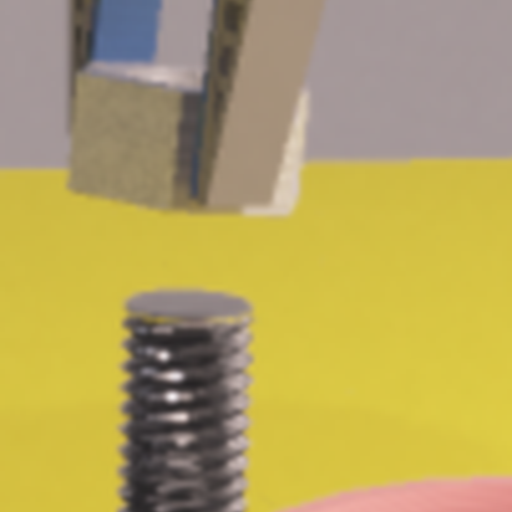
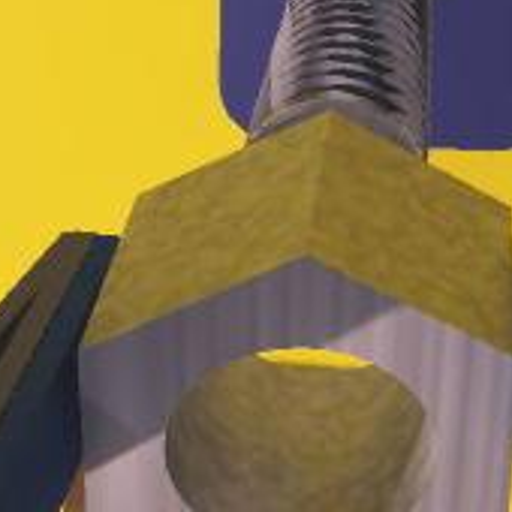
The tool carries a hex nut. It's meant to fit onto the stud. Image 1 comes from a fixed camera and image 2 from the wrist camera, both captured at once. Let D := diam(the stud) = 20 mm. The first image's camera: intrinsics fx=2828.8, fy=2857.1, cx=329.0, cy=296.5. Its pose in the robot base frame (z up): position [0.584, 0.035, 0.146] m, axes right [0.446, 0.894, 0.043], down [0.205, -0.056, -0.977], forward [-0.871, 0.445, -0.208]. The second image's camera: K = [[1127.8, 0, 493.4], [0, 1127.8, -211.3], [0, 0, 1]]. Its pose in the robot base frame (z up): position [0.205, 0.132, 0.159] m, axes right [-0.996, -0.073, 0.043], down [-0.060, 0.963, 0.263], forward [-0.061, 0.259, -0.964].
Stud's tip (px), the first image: (188, 302)
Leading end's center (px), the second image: (323, 284)
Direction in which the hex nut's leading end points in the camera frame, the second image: [-0.04, -0.33, 0.94]
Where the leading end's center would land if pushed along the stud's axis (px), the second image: (339, 179)
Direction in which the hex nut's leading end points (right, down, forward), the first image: [-0.10, 0.98, 0.17]
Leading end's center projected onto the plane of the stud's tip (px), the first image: (180, 301)
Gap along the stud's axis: 16 mm
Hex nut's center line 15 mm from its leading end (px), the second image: (304, 430)
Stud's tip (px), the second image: (332, 186)
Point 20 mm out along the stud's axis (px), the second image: (309, 328)
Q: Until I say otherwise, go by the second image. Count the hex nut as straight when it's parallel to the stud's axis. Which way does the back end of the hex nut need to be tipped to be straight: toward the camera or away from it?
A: The back end needs to be tipped toward the camera.
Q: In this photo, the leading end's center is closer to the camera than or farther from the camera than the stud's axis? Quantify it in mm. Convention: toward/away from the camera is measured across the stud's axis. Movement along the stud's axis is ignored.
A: Closer, 1 mm
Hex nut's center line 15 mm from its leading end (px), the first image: (194, 93)
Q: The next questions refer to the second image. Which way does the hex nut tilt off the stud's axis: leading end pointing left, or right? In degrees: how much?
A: Left, 1°
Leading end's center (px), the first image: (184, 196)
